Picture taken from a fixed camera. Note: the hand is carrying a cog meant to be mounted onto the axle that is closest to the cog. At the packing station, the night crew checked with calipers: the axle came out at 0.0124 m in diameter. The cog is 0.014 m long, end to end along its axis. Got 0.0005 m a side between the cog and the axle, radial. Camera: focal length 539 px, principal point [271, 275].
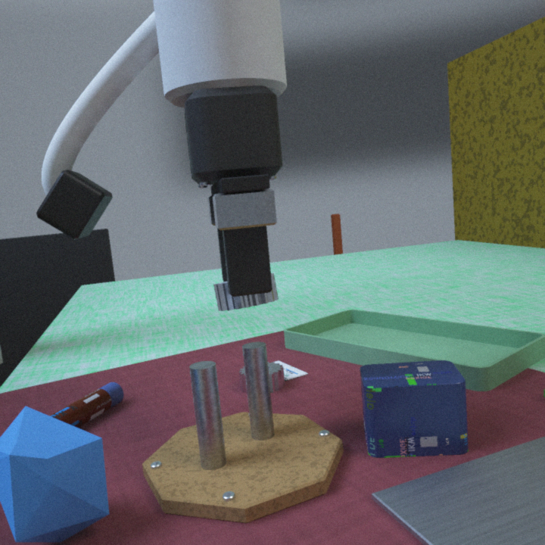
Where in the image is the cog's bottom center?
[248, 304]

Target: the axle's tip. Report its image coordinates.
[254, 345]

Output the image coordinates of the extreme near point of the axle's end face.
[254, 348]

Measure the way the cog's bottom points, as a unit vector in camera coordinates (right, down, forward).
[0.18, 0.98, 0.04]

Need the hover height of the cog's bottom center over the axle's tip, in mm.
21.7 mm

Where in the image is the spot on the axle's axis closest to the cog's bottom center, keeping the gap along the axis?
[250, 304]

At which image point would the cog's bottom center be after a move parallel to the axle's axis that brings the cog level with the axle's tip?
[252, 345]

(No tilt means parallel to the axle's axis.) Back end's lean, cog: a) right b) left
b

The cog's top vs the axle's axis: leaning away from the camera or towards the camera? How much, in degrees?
away, 6 deg

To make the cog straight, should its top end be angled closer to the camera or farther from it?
It should be angled closer to the camera.

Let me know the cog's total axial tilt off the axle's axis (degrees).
8 deg
